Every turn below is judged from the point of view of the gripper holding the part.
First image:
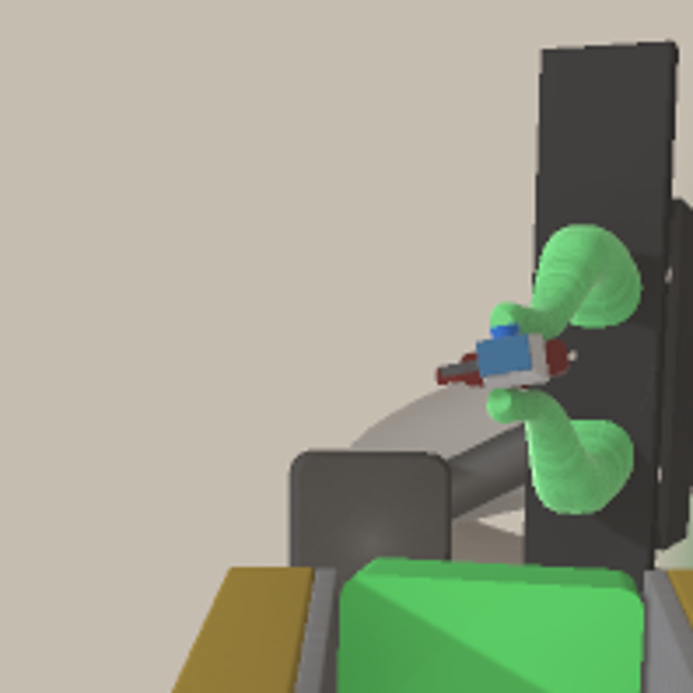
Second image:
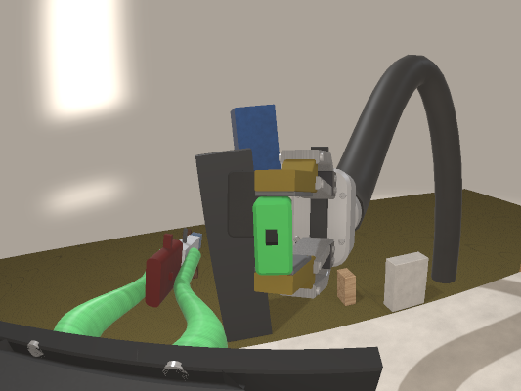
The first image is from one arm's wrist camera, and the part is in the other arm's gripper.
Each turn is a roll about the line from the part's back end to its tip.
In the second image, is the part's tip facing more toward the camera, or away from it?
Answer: Away
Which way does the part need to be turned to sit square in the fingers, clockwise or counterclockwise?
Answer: Counterclockwise
